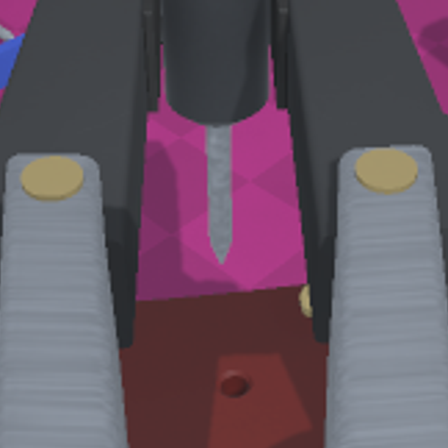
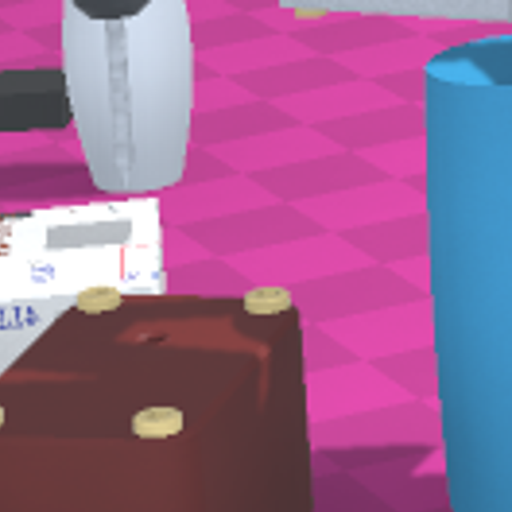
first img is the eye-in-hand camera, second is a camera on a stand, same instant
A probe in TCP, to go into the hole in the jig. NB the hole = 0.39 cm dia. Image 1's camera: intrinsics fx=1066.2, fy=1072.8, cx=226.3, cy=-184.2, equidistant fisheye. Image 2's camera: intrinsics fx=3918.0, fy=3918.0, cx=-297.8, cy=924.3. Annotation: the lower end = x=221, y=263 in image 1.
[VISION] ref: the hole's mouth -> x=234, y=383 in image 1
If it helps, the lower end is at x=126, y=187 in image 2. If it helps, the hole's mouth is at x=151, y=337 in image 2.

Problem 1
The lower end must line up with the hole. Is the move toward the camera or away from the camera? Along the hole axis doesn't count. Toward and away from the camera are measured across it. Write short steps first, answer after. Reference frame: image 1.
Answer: Image 1: lower end at x=221, y=263, hole at x=234, y=383
Image 2: lower end at x=126, y=187, hole at x=151, y=337
Let g be the gap along the axis, d the offset away from image 1's camera, and s the offset to the right in image 1
s ≈ 0.1 mm
In image 1 it looks 15.9 mm out along the axis: 0.61 g + 0.79 d = 15.9
In image 2 it looks 22.4 mm out along the axis: 0.95 g + 0.11 d + 0.3 s = 22.4
Solving: g = 23.3 mm, d = 2.1 mm
So: toward
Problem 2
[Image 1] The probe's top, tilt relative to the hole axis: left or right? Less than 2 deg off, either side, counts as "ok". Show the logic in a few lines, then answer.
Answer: Lower end at x=221, y=263
30 mm back along its center line: x=216, y=77
If it were straight, that would be at x=202, y=78
The difference has a component of 14.9 px right
At about 8.86 px/mm, that's 14.9 / 8.86 = 1.7 mm
Its top leans asin(1.7 / 30) = 3° that way, so its lower end points left
So: right
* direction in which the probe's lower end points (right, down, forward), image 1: [0.01, 0.93, 0.37]
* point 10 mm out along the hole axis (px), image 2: x=146, y=274
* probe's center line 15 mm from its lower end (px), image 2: x=119, y=87
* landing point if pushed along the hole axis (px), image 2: x=139, y=337
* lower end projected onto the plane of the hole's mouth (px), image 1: x=233, y=373
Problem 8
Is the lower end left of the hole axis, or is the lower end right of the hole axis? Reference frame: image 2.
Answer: left
